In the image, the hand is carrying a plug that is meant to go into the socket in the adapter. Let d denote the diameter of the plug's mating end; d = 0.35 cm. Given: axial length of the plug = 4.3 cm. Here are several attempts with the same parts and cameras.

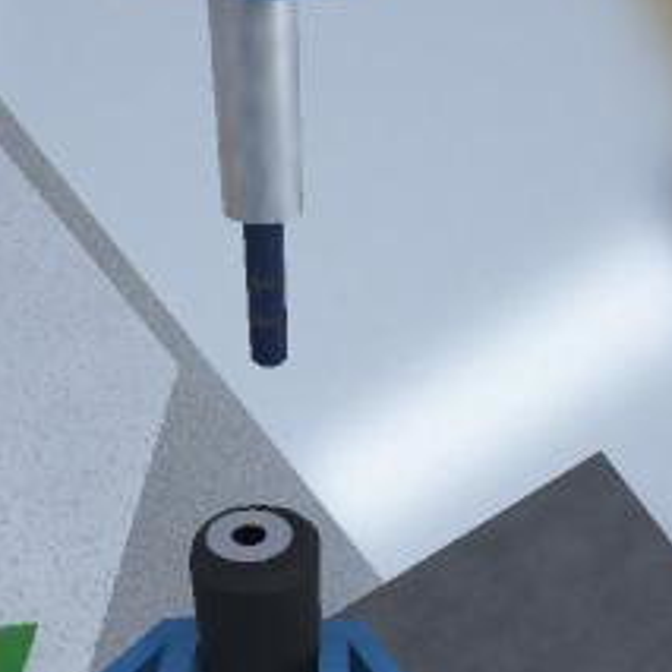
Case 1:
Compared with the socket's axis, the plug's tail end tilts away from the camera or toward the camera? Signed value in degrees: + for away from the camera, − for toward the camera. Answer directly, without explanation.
0
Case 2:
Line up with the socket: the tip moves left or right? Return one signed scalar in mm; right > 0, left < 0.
-3.1
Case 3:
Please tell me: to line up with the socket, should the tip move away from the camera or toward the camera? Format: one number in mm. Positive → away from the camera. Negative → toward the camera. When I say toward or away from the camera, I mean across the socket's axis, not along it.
+1.6
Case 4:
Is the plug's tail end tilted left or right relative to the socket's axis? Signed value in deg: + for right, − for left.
0
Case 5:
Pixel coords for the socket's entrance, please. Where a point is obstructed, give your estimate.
[249, 535]
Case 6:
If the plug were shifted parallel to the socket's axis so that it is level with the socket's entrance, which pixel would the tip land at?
[277, 542]

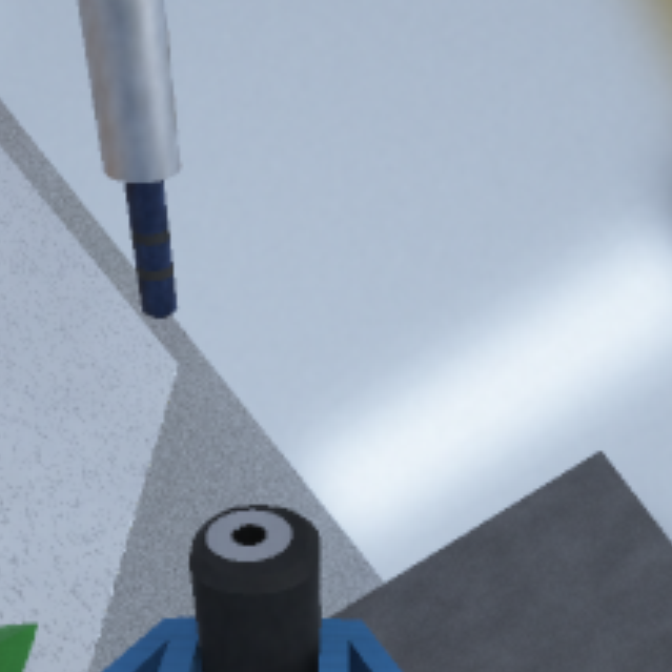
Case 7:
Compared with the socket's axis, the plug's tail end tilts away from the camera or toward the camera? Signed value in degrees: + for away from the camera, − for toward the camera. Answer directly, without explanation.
-5
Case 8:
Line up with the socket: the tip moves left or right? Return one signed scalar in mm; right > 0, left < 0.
+6.9
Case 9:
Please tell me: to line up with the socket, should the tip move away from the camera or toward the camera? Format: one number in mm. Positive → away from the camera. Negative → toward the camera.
-6.7
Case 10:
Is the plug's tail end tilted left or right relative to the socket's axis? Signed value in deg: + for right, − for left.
0
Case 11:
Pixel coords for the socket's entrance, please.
[249, 535]
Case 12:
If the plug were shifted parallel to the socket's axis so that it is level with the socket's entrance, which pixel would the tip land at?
[183, 506]

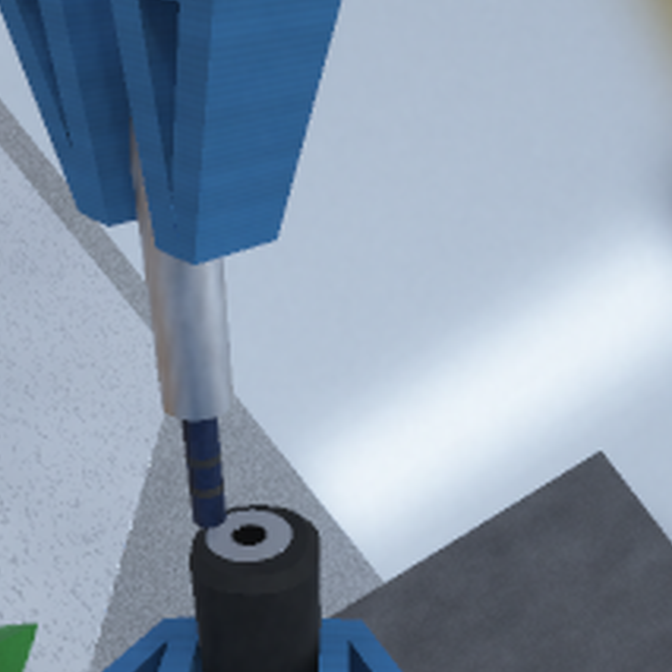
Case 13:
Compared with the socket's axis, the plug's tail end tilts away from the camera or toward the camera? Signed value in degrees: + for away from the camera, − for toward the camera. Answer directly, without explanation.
0
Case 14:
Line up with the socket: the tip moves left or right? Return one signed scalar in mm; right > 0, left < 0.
+4.0
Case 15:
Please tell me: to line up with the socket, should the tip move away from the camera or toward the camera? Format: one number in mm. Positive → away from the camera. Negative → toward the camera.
+3.0
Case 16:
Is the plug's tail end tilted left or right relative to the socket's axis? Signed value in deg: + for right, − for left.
0
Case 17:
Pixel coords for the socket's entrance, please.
[249, 535]
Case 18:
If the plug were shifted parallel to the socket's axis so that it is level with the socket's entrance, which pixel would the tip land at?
[213, 554]

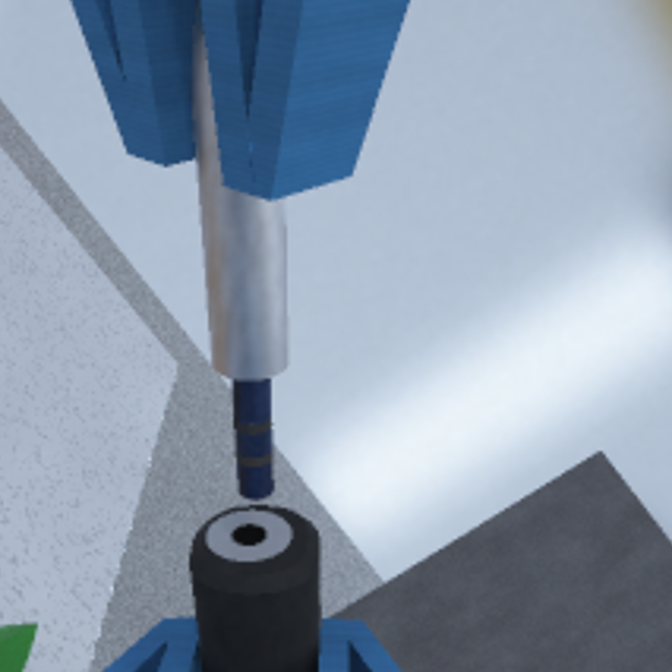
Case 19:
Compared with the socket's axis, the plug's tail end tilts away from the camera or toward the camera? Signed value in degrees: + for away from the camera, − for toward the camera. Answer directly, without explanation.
0
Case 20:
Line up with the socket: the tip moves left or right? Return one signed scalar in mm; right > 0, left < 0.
-1.0
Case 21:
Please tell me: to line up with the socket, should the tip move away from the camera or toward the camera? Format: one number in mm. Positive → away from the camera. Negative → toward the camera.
+6.9
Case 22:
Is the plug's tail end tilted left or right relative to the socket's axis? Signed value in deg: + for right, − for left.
+1
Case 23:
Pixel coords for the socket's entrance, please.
[249, 535]
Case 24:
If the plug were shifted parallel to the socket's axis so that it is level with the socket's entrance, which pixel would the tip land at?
[261, 573]

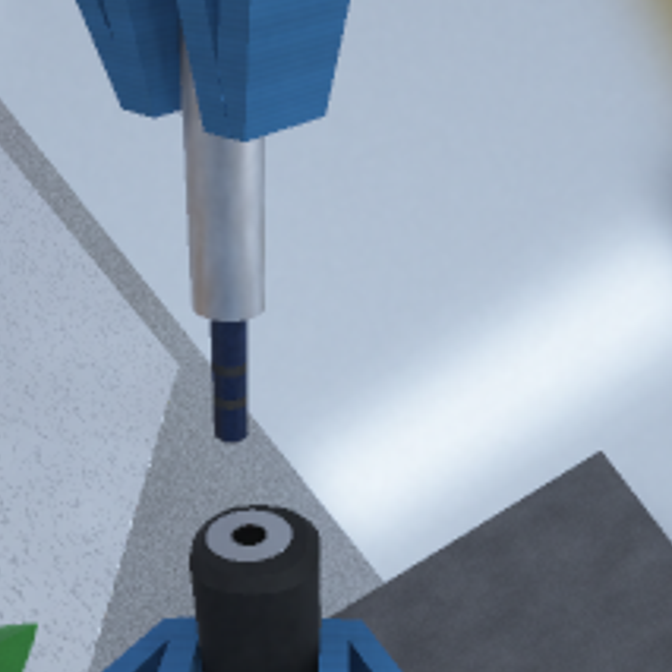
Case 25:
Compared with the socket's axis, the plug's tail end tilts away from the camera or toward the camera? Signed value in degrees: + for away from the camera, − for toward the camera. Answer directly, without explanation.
0
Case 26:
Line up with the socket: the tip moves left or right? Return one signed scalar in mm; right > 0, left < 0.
+1.1
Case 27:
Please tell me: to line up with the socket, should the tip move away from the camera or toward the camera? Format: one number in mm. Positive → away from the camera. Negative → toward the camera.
-0.7
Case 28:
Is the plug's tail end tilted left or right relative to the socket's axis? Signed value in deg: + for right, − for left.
+3
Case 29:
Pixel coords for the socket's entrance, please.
[249, 535]
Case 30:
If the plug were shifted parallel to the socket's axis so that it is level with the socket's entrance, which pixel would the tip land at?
[238, 531]

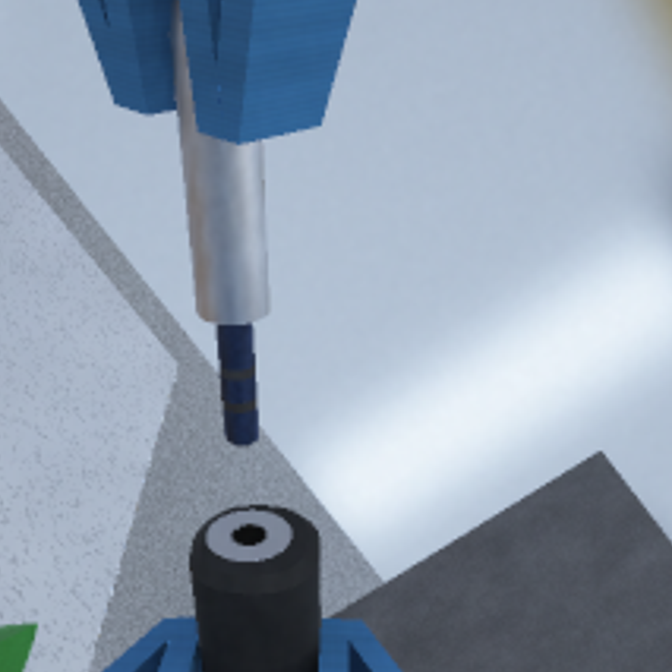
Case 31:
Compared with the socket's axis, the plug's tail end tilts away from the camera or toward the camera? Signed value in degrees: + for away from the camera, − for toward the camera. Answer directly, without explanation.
0
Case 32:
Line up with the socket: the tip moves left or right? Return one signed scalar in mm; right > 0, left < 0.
0.0
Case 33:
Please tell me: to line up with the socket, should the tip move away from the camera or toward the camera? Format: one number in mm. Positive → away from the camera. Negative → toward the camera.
0.0
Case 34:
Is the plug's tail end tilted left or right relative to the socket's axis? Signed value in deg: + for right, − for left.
0
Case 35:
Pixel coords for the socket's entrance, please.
[249, 535]
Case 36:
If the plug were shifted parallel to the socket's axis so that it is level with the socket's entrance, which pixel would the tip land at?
[249, 535]

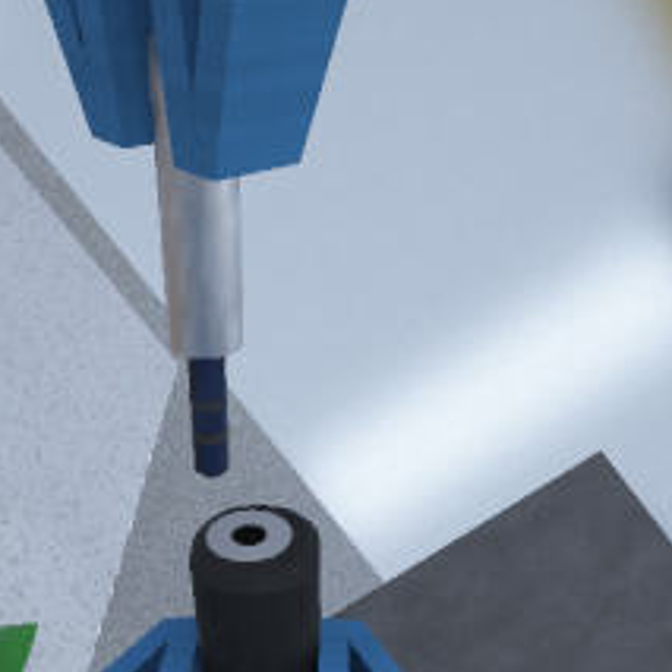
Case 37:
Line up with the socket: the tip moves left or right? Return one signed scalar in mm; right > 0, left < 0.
+3.3
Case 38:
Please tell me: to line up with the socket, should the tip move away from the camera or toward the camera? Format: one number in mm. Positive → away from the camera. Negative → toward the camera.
+2.3
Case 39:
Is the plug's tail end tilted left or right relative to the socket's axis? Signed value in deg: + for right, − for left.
+2
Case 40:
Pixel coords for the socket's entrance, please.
[249, 535]
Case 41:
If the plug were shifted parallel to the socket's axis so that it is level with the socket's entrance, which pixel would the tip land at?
[219, 550]

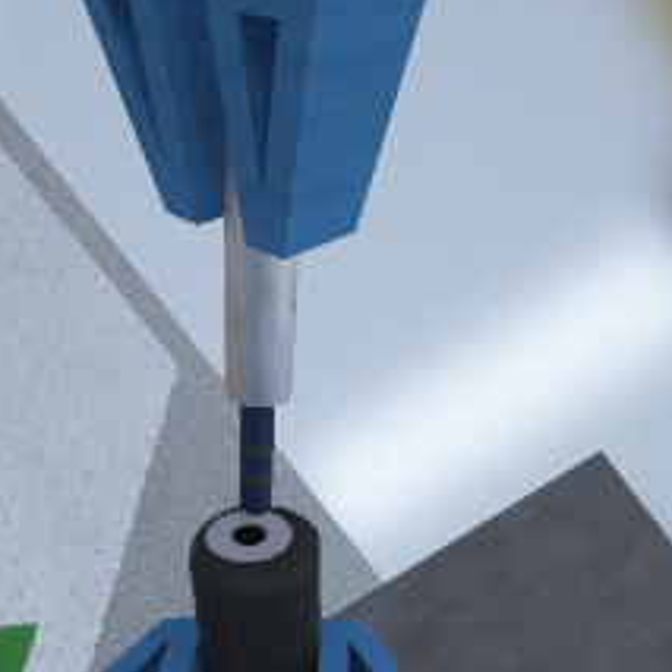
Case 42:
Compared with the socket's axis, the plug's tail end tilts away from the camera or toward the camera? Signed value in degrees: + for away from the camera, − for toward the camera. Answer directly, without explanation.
+2
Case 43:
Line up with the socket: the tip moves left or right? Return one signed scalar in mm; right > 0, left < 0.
-0.8
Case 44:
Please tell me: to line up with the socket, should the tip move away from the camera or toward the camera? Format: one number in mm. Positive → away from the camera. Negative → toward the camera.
-0.6
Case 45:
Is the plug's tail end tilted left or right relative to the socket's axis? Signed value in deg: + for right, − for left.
+4
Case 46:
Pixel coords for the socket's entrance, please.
[249, 535]
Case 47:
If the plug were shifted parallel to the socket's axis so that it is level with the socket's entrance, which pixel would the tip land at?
[256, 531]
